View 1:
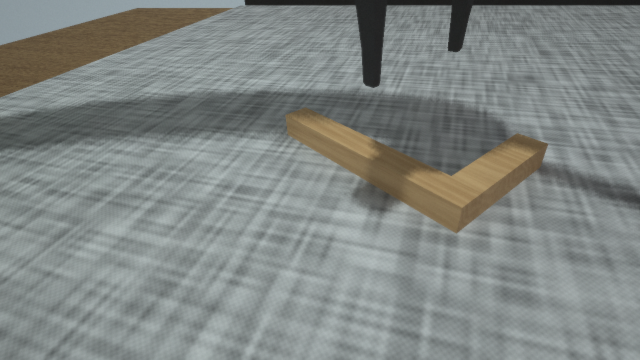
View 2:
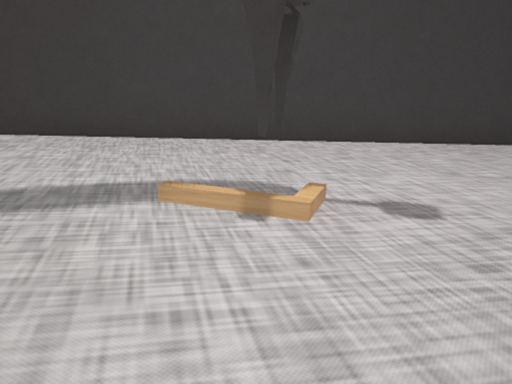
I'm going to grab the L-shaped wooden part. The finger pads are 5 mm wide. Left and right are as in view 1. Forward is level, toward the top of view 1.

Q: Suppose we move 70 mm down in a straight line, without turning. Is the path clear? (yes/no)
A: no
